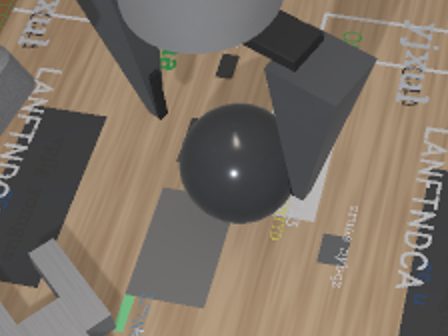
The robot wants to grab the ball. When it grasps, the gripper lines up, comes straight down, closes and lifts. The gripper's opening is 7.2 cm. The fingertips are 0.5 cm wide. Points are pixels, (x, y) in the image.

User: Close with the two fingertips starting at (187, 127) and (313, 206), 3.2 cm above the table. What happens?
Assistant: It's held firmly, and lifts cleanly.
